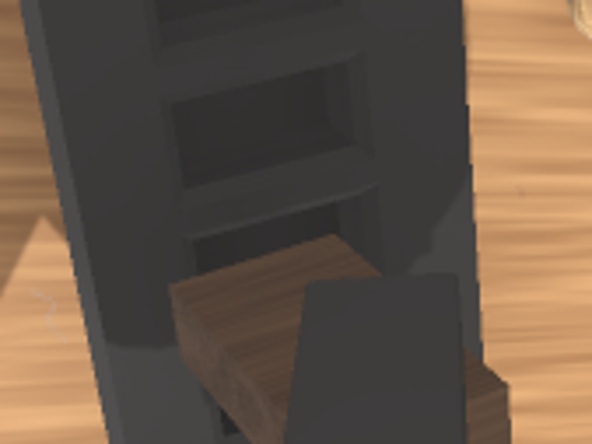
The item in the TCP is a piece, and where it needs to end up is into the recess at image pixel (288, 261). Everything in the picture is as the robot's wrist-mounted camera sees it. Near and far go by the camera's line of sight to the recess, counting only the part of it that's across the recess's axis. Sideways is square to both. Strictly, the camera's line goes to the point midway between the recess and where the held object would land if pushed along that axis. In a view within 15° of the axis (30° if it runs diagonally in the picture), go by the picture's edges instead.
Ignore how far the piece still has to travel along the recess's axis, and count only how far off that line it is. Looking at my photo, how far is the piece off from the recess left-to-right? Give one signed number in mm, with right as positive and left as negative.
-6 mm
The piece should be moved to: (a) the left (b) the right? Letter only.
b
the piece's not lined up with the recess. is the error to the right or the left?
to the left
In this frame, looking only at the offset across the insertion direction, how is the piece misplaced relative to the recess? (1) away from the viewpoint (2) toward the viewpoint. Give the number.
2
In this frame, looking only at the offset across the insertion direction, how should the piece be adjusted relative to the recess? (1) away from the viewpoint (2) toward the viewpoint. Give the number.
1
